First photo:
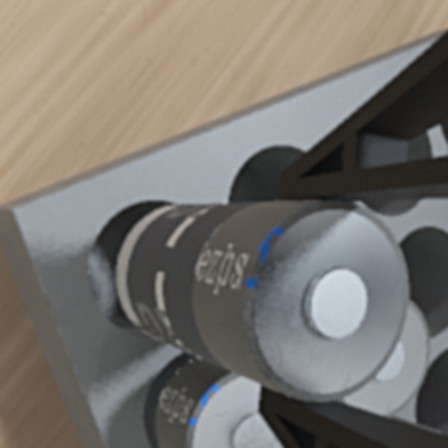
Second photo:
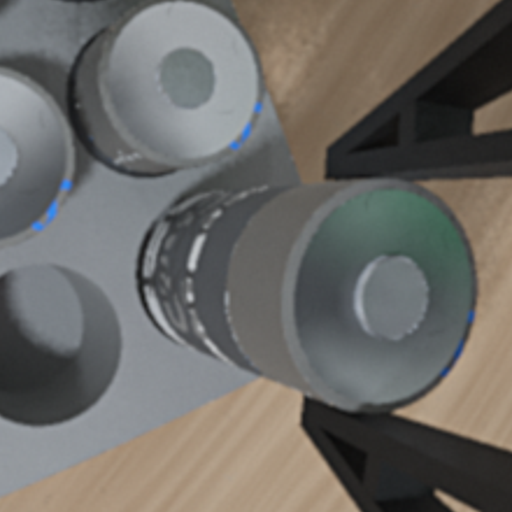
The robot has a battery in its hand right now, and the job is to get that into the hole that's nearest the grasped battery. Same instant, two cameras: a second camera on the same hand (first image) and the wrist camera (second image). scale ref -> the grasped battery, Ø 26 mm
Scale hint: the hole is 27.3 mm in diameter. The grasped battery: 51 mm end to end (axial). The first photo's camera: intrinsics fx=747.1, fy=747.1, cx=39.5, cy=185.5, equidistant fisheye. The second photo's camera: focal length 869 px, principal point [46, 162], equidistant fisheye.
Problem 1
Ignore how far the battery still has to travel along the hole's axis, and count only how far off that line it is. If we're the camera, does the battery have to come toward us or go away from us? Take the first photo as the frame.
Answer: toward us
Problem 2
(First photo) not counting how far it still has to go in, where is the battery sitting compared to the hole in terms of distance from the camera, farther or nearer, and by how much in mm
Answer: farther, 2.1 mm
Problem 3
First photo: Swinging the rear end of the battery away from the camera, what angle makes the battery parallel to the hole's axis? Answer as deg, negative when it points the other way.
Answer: 0
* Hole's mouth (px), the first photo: [154, 268]
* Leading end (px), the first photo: [181, 273]
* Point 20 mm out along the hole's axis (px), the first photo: [196, 276]
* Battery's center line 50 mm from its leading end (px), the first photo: [333, 302]
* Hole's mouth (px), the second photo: [211, 271]
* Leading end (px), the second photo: [219, 272]
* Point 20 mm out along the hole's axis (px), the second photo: [259, 278]
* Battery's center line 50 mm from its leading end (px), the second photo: [388, 297]
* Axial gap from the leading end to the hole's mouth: 8.9 mm
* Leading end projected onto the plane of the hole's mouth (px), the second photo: [200, 269]
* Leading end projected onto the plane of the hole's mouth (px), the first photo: [164, 270]
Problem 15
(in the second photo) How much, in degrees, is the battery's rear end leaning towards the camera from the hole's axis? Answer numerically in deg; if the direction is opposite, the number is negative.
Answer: 0
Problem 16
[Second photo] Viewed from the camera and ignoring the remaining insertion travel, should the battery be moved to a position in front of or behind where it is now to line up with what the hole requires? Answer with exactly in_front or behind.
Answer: behind
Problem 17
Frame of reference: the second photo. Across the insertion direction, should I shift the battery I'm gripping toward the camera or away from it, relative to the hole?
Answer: I should shift it away from the camera.
